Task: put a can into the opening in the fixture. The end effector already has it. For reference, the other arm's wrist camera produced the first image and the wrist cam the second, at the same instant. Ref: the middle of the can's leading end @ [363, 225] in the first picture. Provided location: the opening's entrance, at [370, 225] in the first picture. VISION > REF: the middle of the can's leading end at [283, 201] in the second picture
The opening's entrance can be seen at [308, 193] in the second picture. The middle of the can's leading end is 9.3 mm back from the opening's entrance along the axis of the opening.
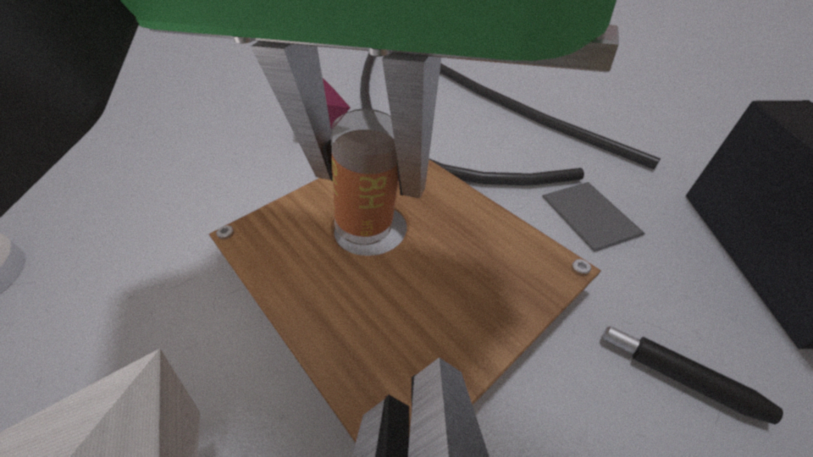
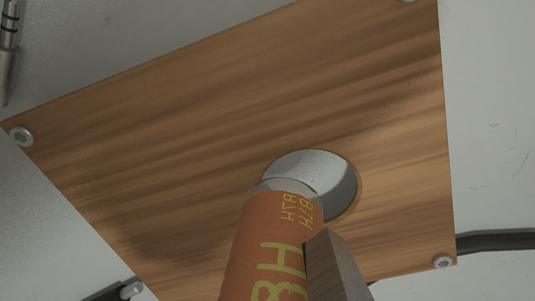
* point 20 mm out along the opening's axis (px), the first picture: [365, 188]
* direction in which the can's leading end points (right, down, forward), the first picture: [-0.12, 0.64, 0.76]
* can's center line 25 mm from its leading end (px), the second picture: [273, 286]
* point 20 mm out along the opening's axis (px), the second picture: [315, 242]
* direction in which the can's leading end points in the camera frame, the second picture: [0.13, -0.60, 0.79]
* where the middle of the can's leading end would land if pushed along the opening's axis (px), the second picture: [283, 181]
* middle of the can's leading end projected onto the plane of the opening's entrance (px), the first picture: [365, 241]

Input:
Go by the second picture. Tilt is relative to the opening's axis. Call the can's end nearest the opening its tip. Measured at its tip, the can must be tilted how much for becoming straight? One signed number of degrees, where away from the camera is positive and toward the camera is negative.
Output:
+6°

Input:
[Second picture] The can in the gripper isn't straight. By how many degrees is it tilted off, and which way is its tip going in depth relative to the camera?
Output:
6°, tip toward the camera

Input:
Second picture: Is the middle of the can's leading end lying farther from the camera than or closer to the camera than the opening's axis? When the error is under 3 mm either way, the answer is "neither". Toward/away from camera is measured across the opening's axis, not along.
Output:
closer

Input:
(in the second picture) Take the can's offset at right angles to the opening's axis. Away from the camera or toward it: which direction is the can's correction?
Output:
Away from the camera.

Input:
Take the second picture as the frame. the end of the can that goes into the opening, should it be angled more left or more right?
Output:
left

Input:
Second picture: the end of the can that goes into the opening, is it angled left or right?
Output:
right

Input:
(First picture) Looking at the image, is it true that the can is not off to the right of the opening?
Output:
Yes

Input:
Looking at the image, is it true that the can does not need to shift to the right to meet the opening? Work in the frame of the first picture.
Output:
No
